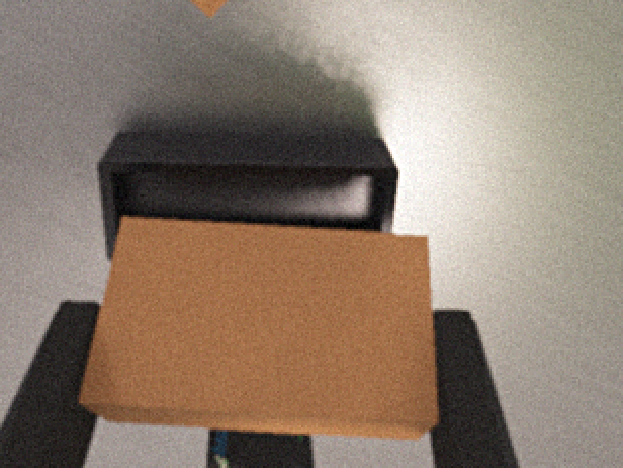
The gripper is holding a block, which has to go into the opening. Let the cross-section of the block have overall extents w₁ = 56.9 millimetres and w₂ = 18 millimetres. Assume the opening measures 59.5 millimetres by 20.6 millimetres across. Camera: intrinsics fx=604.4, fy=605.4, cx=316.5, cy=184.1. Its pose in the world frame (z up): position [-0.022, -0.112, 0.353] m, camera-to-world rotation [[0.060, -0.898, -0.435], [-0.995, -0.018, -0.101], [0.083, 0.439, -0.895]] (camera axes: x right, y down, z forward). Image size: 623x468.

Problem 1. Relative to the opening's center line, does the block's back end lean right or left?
left
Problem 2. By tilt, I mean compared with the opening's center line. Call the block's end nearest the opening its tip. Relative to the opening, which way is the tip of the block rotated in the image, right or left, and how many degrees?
Right, 6 degrees
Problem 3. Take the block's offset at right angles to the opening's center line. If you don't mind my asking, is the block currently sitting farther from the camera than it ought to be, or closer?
closer
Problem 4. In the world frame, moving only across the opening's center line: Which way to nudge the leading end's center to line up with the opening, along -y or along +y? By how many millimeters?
+y, 5 mm
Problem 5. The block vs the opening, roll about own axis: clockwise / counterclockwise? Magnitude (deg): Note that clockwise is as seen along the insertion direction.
counterclockwise, 2°
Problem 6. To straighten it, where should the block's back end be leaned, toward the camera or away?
It should be leaned toward the camera.
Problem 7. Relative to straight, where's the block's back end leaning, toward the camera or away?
It's leaning away from the camera.
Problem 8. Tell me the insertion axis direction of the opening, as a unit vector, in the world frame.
[0.00, 0.00, -1.00]
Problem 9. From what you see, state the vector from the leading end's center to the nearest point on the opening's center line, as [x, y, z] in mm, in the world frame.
[-2.2, 5.1, 0.0]
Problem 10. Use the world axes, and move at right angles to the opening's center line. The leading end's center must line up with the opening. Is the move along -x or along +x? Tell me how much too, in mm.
-x, 2 mm
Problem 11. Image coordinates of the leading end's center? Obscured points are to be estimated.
(276, 246)
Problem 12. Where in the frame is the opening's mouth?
(252, 216)
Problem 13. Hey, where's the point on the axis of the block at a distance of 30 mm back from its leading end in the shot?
(262, 404)
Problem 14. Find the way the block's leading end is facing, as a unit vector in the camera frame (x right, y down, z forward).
[0.05, -0.86, 0.51]
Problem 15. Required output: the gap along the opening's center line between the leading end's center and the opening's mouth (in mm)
16 mm
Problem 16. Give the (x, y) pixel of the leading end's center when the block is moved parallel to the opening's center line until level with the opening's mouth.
(275, 208)
